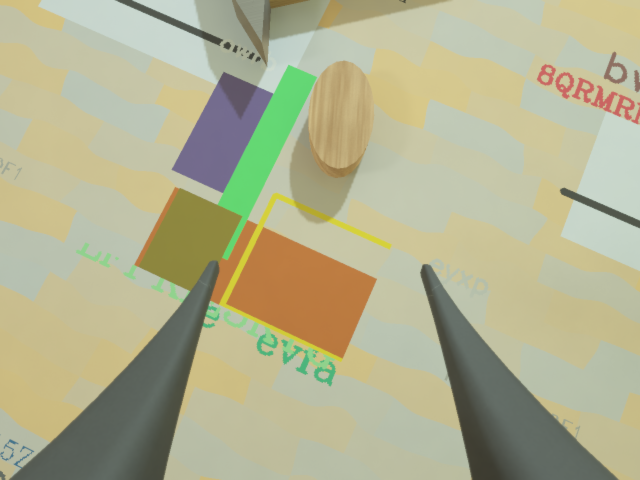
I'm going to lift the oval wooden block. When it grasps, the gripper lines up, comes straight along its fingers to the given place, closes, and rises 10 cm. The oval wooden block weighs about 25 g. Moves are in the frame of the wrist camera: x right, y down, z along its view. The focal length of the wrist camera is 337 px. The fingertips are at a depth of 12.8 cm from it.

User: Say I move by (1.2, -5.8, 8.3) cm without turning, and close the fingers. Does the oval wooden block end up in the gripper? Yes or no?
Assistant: No
